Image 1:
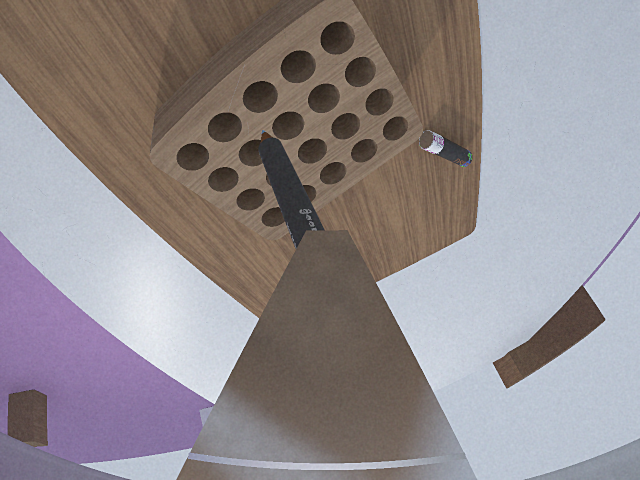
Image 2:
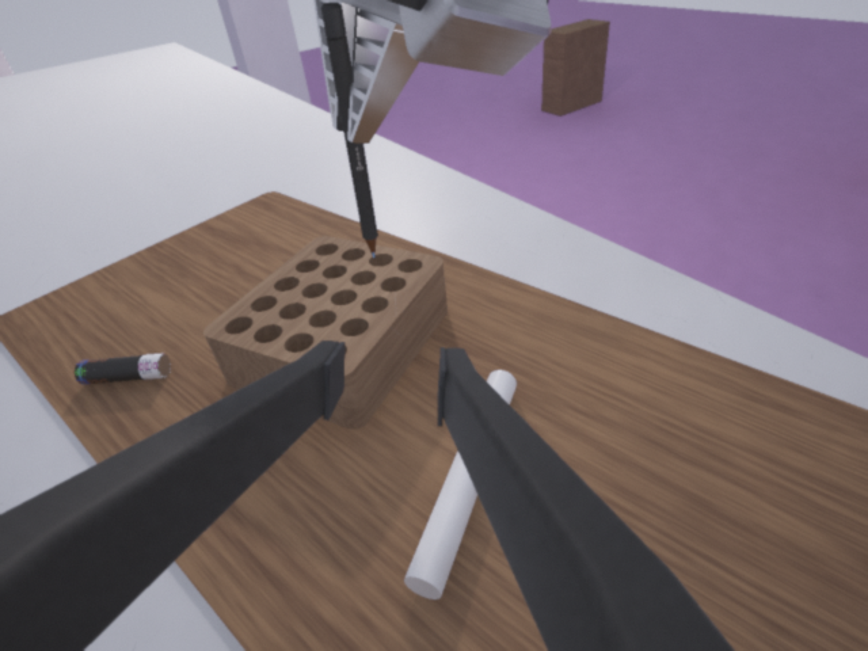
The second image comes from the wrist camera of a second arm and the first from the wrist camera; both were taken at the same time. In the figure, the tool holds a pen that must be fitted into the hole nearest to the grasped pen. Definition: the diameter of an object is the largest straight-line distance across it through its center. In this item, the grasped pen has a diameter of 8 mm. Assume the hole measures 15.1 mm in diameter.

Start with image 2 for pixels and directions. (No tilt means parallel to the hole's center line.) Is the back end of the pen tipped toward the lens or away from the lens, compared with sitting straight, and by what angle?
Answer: Toward the lens, 4°
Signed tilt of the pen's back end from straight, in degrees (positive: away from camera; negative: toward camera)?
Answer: -4°
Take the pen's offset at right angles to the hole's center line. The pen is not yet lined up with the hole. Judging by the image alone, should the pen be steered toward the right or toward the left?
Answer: Toward the left
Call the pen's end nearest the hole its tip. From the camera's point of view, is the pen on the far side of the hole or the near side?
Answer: The far side
